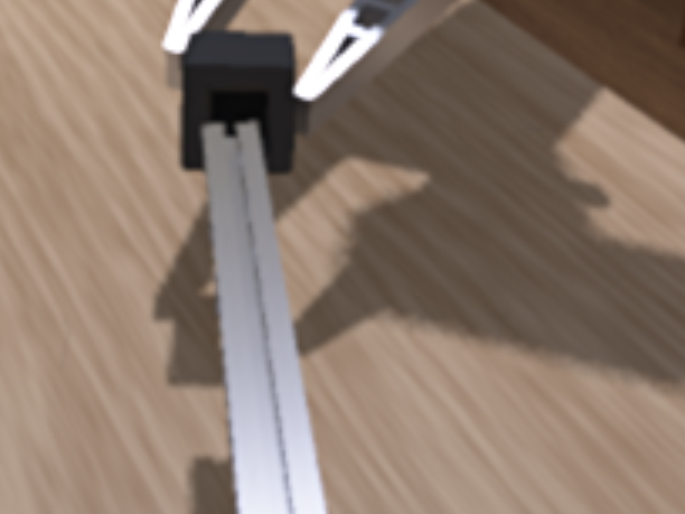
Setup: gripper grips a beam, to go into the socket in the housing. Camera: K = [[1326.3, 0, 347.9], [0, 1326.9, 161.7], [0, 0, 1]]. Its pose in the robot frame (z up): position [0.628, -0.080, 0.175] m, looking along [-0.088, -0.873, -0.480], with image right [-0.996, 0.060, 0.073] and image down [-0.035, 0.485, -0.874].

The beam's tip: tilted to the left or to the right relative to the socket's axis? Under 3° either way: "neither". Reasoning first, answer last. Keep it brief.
Tip at (230, 148)
50 mm back along its center line: (249, 293)
If it were straight, that would be at (225, 268)
The difference has a component of 24.6 px to the right
At about 6.48 px/mm, that's 24.6 / 6.48 = 3.8 mm
Its tail end leans asin(3.8 / 50) = 4° that way, so its tip points to the left
Final answer: left

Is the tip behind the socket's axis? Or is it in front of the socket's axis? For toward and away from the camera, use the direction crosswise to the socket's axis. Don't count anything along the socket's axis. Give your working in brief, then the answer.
Tip at (230, 148), socket at (238, 119)
Gap along the axis ≈ 23.2 mm
Pushed straight in, it lands at (231, 106)
Its miss has a component of 13.5 px toward the viewer
Scale that way ≈ 4.57 px/mm
Offset = 13.5 / 4.57 = 3.0 mm
Final answer: in front

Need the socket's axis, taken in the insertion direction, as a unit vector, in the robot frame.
[0.00, -0.99, -0.12]

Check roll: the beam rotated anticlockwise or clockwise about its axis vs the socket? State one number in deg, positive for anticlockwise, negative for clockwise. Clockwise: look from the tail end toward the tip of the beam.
+3

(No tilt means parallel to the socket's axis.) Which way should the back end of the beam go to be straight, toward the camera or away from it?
Toward the camera, by 5°.

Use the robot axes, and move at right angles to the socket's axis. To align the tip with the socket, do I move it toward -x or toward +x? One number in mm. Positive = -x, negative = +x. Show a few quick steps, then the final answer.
Move to the right ≈ 1.4 mm, along [-1.00, 0.00, 0.00]
Move away from the viewer ≈ 2.9 mm, along [0.00, 0.12, -0.99]
x: 1.4 × -1.0 + 2.9 × 0.0 = -1.4 mm
Final answer: +1.4

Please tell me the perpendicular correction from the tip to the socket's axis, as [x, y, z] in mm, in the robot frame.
[-1.4, 0.3, -2.9]

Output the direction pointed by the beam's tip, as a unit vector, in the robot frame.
[0.08, -1.00, -0.03]

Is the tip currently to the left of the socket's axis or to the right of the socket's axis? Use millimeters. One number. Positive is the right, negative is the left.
-1.4

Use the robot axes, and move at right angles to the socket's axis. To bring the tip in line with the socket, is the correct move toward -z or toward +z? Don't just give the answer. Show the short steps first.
Move to the right ≈ 1.4 mm, along [-1.00, 0.00, 0.00]
Move away from the viewer ≈ 2.9 mm, along [0.00, 0.12, -0.99]
z: 1.4 × 0.0 + 2.9 × -0.99 = -2.9 mm
Final answer: -z

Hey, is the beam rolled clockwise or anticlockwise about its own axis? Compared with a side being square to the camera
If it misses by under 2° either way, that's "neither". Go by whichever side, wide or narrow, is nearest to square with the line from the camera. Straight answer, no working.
clockwise

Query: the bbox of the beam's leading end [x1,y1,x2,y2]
[202, 123, 257, 172]

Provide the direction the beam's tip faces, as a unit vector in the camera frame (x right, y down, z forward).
[-0.14, -0.46, 0.88]

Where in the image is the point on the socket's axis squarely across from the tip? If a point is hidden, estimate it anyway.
(237, 162)

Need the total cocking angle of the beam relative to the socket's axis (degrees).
7°
